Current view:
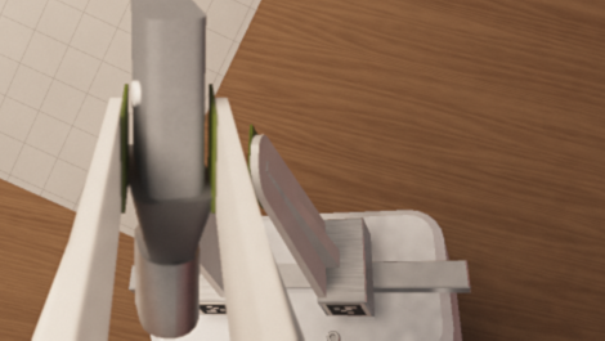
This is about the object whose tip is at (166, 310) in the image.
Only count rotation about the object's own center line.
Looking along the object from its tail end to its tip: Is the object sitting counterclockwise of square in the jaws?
yes

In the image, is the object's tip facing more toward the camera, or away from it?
away
